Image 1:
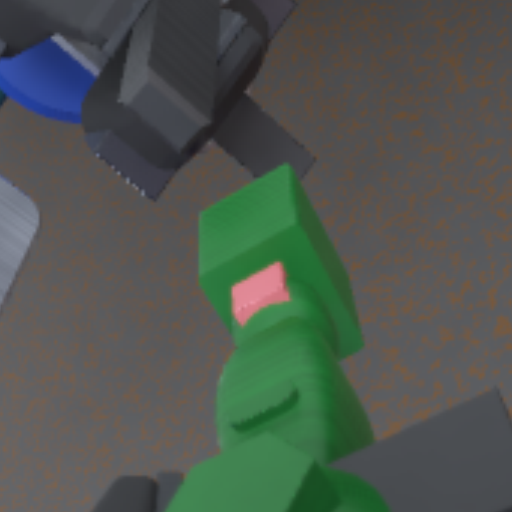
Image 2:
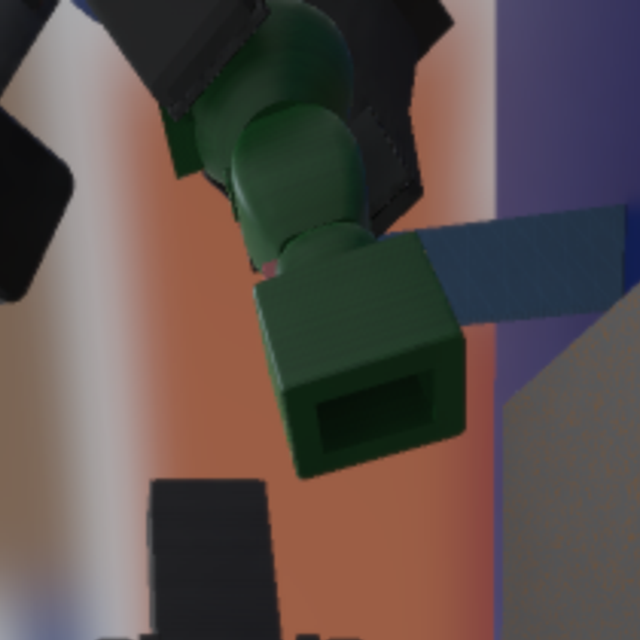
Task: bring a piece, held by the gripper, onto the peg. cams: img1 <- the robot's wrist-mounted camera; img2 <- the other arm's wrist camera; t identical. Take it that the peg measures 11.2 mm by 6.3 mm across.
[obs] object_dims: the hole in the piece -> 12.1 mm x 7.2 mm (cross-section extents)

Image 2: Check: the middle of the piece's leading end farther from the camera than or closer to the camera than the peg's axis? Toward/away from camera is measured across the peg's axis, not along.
farther
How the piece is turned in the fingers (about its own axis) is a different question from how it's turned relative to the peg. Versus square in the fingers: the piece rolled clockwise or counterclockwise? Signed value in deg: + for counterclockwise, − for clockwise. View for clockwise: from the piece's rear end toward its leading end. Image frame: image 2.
30
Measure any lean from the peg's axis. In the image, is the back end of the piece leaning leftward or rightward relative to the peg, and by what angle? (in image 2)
Leftward, 6°
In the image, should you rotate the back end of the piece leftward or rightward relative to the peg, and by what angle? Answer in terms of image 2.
Rightward, 6°
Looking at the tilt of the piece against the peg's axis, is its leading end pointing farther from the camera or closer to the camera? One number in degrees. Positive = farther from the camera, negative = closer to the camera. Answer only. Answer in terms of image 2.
-7
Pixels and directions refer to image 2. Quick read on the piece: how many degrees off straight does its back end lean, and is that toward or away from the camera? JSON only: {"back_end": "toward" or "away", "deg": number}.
{"back_end": "away", "deg": 7}
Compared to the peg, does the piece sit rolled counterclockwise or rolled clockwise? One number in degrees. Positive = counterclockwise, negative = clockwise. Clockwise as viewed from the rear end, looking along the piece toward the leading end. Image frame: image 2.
-18
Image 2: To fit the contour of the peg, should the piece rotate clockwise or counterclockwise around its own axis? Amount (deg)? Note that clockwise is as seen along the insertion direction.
18° counterclockwise
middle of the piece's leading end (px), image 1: (275, 246)
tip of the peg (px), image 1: (164, 116)
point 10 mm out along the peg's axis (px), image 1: (159, 154)
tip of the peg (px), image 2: (203, 492)
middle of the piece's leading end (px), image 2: (376, 413)
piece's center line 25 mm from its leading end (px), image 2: (328, 278)
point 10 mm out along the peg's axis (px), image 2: (198, 416)
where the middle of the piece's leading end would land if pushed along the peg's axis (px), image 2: (391, 502)
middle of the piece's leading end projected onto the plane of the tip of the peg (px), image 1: (275, 199)
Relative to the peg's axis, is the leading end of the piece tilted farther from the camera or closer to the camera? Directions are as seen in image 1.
farther
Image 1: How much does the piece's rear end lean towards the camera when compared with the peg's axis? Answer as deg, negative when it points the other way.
8
